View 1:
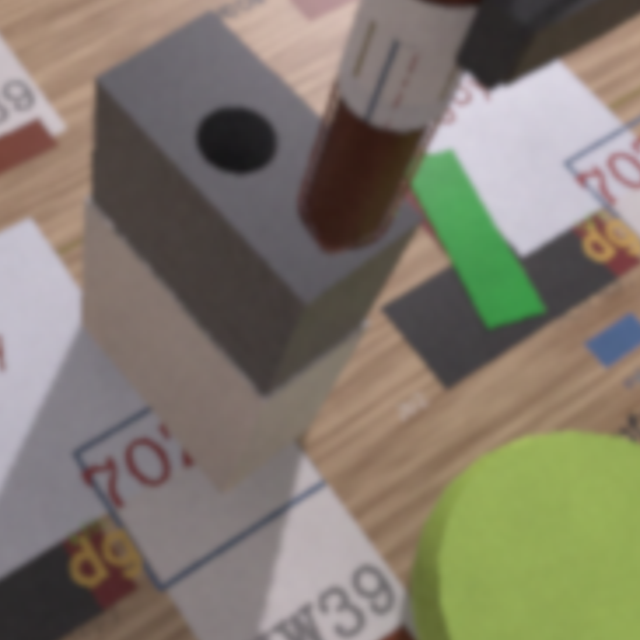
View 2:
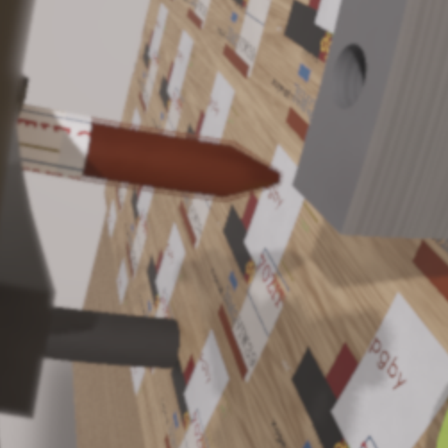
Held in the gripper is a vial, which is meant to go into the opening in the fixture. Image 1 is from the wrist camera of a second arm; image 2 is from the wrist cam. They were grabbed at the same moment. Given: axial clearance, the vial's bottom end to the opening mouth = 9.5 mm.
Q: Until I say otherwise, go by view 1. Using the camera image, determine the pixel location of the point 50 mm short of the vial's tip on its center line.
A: (380, 118)
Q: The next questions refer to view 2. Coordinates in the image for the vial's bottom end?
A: (280, 178)
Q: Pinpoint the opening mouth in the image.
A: (348, 76)
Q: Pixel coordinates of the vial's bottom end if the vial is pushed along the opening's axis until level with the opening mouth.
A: (306, 181)
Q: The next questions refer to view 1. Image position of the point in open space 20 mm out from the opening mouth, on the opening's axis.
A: (249, 88)
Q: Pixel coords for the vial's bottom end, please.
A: (329, 244)
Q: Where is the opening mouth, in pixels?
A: (236, 139)
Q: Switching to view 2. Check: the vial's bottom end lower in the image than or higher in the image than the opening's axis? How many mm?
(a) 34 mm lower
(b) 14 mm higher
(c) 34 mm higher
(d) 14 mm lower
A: a
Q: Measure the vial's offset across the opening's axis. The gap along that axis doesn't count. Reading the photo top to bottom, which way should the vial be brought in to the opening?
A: Toward the top
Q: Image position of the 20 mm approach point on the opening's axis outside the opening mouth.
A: (289, 64)
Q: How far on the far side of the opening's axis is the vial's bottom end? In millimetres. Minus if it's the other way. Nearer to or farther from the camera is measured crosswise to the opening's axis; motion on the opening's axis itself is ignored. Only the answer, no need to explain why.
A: 15
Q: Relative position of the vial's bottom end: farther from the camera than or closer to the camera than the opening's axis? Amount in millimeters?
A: farther, 15 mm
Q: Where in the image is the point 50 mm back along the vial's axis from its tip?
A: (123, 155)
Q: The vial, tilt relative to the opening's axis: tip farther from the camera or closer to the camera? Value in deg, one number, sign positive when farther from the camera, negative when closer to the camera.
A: -3
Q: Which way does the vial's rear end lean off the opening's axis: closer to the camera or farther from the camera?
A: farther
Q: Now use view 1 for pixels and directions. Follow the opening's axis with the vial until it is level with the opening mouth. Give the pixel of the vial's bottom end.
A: (320, 265)
